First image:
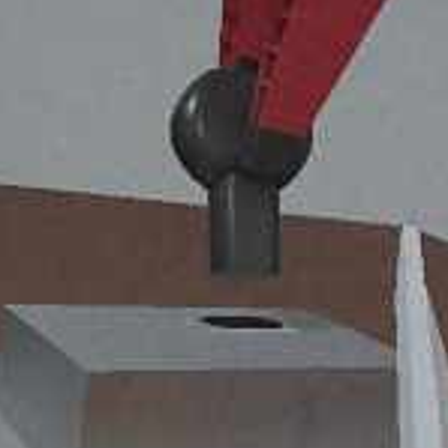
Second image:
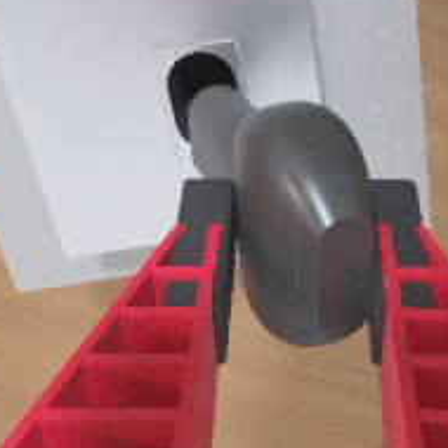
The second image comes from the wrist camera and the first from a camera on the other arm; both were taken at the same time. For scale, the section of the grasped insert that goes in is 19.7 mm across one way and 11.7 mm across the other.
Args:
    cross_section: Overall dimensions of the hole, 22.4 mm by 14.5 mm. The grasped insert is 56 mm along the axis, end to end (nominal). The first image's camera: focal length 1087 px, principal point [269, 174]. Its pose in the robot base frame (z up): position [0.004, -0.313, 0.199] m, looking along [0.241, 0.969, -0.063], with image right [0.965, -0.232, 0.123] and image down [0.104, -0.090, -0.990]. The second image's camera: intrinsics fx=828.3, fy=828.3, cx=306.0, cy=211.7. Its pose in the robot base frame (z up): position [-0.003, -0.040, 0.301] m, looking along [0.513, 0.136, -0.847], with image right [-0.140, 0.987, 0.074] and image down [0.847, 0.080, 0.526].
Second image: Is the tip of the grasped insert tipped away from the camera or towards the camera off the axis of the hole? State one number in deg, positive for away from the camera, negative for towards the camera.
4
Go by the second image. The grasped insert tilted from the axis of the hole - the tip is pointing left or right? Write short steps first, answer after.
Tip at [217, 130]
50 mm back along its center line: [327, 259]
If it were straight, that would be at [211, 283]
The difference has a component of 115.7 px right
At about 6.8 px/mm, that's 115.7 / 6.8 = 17.0 mm
Its tail end leans asin(17.0 / 50) = 20° that way, so its tip points left
Answer: Left
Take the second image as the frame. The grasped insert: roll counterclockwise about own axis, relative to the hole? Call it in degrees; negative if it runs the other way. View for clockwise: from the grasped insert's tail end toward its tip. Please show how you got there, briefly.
Across its tip, its midline runs from [189, 135] to [243, 125]
Matched to the hole, that would run from [190, 139] to [243, 122]
So it's rolled about 8° clockwise
Answer: -8
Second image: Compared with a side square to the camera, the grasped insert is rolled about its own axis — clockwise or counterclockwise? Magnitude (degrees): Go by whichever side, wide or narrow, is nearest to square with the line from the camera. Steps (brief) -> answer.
Across its tip, its midline runs from [189, 135] to [243, 125]
Square to the camera, that would run from [195, 149] to [238, 112]
So it's rolled about 34° clockwise
Answer: Clockwise, 34°
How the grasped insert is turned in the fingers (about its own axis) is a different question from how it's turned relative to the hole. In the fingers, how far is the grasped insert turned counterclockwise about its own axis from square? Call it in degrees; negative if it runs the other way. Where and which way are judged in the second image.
0
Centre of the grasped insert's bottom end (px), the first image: [246, 274]
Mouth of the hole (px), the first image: [242, 322]
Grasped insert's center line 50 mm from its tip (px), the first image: [241, 95]
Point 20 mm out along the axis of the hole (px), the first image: [251, 247]
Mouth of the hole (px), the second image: [205, 102]
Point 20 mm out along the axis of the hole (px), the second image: [202, 146]
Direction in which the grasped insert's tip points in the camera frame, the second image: [-0.41, -0.46, 0.79]
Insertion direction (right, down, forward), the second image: [-0.07, -0.53, 0.85]
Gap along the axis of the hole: 12.5 mm
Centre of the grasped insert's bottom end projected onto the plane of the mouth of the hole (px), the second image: [218, 104]
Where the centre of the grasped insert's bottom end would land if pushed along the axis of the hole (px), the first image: [240, 320]
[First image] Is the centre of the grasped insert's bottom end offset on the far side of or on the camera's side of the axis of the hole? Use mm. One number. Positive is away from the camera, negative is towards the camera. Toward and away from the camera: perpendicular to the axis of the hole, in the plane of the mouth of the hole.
2.5
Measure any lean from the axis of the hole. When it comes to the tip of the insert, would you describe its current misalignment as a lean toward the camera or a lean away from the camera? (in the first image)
Toward
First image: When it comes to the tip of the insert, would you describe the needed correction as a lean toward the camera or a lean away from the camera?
Away
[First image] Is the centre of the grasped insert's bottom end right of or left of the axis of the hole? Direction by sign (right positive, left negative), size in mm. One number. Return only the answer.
-0.6
